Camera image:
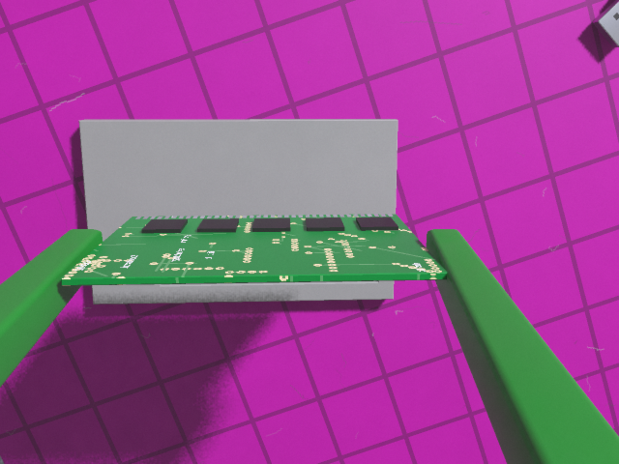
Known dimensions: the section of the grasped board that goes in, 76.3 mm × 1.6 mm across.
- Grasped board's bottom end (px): (265, 217)

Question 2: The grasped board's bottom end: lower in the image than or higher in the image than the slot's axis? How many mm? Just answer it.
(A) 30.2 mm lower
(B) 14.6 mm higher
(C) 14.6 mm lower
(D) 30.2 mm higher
D

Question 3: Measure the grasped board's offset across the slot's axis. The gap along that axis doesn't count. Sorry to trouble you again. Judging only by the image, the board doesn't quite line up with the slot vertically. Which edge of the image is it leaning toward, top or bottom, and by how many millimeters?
Top, 30.2 mm
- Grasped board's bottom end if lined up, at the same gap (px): (267, 316)
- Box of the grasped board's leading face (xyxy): [138, 213, 390, 221]
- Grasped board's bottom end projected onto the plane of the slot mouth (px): (268, 196)
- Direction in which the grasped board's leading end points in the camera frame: [-0.05, -0.22, 0.97]
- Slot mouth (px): (270, 279)

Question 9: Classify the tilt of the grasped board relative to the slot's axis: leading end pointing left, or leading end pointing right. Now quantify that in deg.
0°
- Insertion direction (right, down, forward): [-0.05, -0.22, 0.97]
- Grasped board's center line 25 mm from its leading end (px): (262, 236)
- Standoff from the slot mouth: 38.9 mm
